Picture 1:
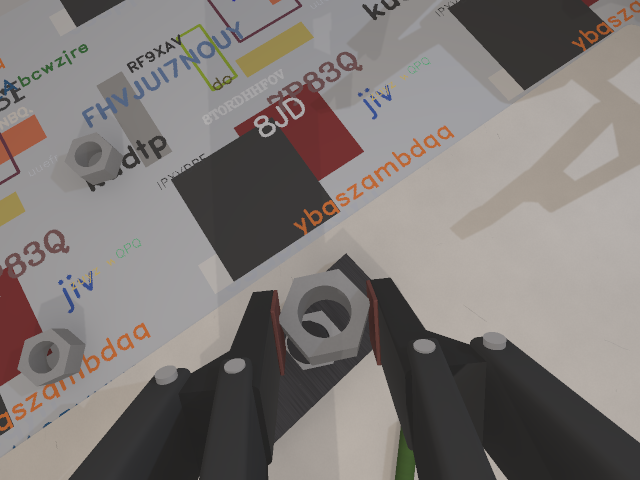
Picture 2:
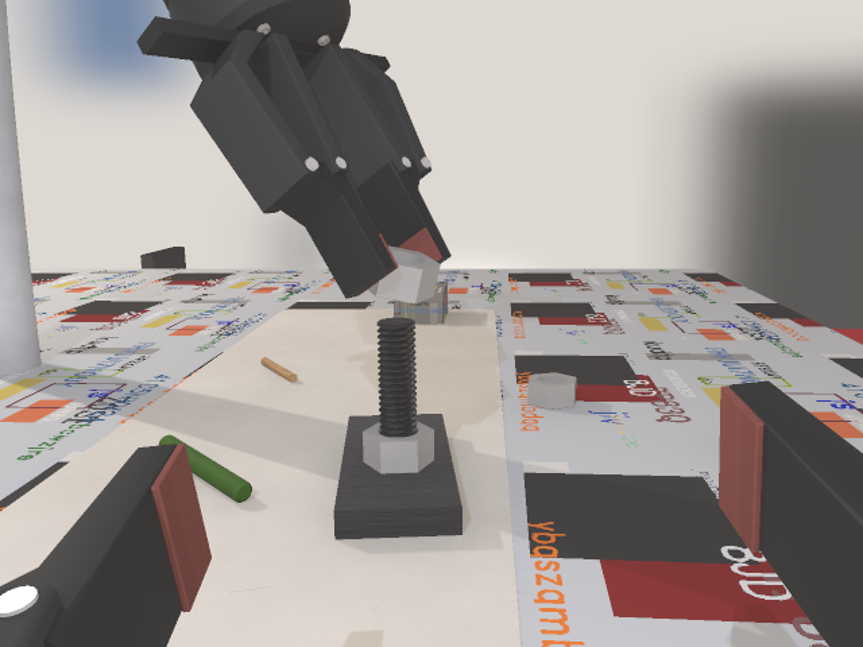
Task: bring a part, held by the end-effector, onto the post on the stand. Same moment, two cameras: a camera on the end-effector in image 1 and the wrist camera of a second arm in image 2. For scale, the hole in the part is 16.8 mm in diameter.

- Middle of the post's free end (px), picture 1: (307, 342)
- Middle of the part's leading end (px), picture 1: (326, 323)
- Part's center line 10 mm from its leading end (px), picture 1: (324, 314)
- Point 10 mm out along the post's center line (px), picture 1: (305, 342)
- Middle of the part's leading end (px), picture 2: (395, 290)
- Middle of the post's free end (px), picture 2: (396, 321)
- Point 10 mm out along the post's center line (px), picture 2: (395, 296)
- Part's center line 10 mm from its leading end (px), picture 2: (400, 265)
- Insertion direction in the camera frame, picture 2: [0.01, 0.98, 0.20]
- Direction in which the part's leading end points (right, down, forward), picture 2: [-0.21, 0.92, 0.32]
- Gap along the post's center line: 14 mm
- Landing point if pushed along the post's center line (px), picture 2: (396, 325)
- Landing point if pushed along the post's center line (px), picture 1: (326, 324)

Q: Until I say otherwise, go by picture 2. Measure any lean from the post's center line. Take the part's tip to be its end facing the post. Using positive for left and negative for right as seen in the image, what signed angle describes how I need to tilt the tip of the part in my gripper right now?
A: -12°

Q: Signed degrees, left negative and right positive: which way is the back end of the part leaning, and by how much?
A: +12°

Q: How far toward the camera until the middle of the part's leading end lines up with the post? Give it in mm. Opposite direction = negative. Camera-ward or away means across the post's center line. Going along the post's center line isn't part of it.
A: -10

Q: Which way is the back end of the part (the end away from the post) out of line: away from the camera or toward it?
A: Toward it

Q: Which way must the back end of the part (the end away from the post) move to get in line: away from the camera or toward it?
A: Away from the camera
